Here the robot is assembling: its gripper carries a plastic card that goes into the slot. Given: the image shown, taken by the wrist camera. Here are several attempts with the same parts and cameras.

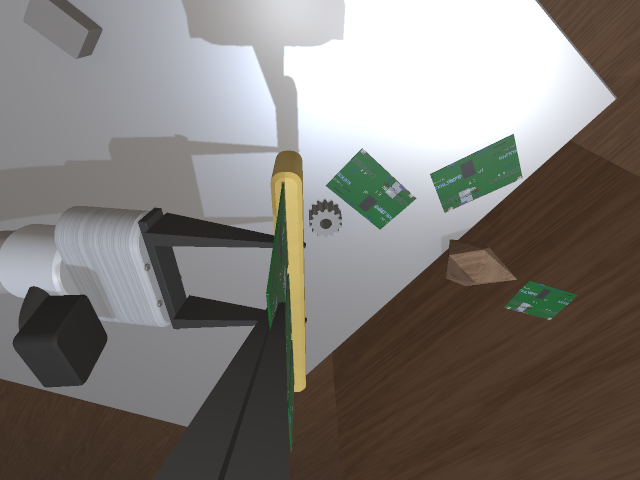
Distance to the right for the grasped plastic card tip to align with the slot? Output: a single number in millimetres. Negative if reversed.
0.0

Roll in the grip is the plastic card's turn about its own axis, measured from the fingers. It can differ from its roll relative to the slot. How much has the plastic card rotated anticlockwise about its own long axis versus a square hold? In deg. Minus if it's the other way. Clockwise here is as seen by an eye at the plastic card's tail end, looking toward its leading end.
0

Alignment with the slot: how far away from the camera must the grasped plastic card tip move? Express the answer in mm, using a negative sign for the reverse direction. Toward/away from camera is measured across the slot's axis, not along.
-0.1

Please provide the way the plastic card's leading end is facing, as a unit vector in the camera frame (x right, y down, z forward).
[-0.04, -0.56, 0.83]

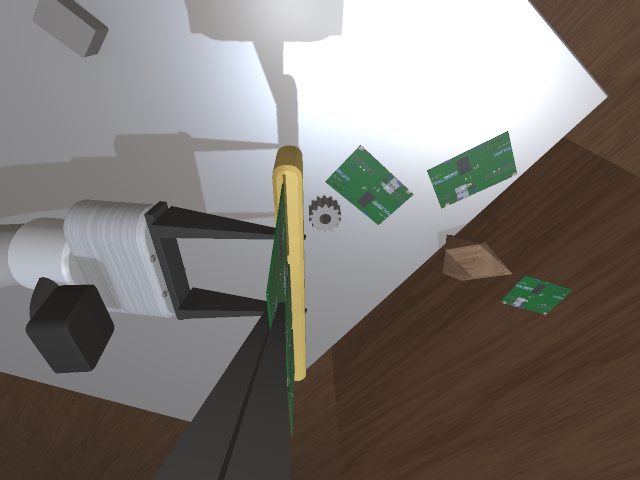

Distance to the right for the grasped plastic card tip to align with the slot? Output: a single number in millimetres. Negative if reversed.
0.0

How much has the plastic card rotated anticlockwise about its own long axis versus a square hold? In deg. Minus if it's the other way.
0

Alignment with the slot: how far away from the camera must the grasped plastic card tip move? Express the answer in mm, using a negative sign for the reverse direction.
0.0

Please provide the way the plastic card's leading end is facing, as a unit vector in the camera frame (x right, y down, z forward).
[-0.04, -0.56, 0.83]

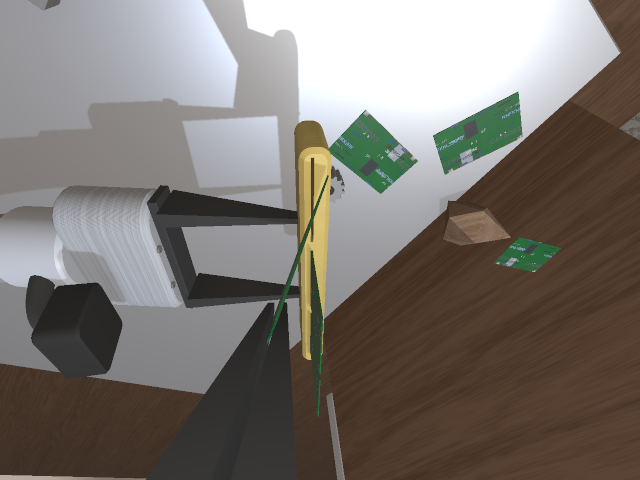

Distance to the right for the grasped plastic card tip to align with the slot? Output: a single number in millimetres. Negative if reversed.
0.7

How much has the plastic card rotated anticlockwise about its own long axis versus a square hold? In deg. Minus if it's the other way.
-17

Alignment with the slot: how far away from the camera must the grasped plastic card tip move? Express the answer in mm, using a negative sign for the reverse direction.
-4.2

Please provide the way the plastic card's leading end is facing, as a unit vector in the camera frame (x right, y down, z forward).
[0.20, -0.67, 0.72]

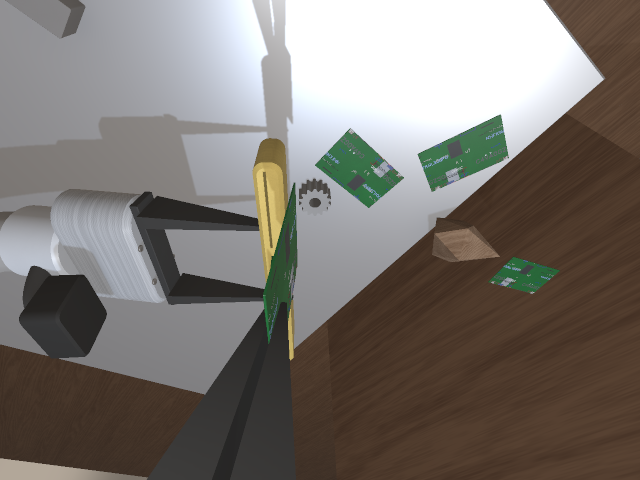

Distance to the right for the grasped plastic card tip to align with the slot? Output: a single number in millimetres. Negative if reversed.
-16.8

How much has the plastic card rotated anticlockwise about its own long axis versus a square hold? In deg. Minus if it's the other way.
0

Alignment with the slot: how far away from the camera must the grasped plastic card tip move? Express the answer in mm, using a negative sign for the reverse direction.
3.4

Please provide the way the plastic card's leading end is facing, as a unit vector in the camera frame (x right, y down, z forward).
[0.04, -0.56, 0.82]

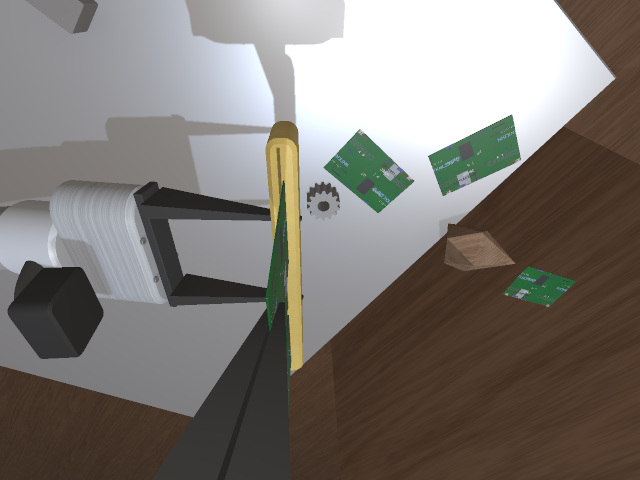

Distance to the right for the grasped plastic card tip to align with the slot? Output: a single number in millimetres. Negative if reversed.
-5.0

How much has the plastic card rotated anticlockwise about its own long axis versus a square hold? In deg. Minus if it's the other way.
0

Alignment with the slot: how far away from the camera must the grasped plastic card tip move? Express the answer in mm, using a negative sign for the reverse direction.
-12.6

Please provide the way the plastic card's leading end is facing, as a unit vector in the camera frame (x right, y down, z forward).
[-0.03, -0.58, 0.81]

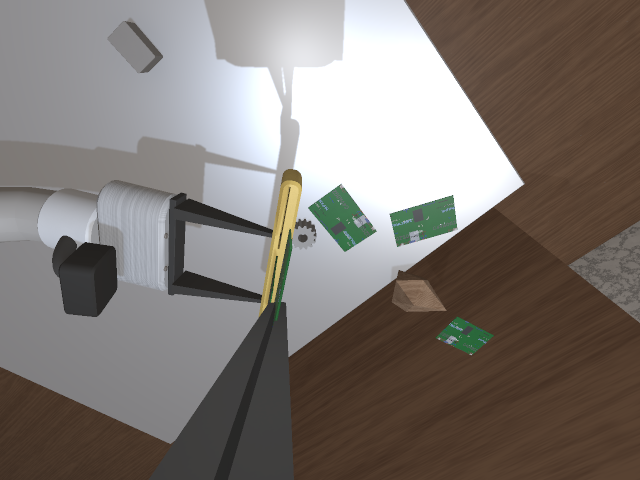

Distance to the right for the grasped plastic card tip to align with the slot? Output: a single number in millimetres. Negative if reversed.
-2.1

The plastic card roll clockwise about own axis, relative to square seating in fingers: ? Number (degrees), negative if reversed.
13

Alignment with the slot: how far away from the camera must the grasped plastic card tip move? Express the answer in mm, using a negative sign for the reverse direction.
-1.9

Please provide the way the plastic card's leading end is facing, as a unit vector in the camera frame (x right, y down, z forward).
[-0.10, -0.13, 0.99]

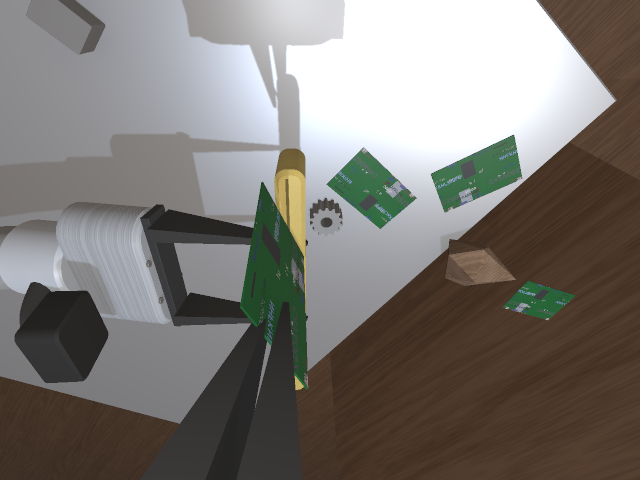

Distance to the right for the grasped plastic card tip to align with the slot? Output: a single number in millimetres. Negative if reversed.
2.3

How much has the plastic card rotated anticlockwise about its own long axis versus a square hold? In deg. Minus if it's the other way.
22

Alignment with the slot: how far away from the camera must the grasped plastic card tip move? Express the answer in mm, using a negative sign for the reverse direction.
2.5

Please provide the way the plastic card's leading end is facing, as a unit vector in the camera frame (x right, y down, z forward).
[-0.06, -0.61, 0.79]

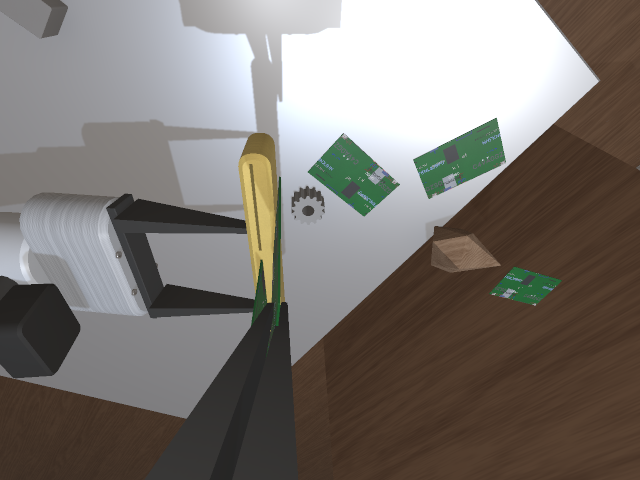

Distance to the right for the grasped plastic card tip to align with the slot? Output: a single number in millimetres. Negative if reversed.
-12.0

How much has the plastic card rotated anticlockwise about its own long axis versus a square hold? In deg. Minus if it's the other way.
-7

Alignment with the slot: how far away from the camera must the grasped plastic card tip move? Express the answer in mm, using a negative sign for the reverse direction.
-2.1

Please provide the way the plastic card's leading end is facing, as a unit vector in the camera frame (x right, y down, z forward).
[-0.10, -0.62, 0.78]
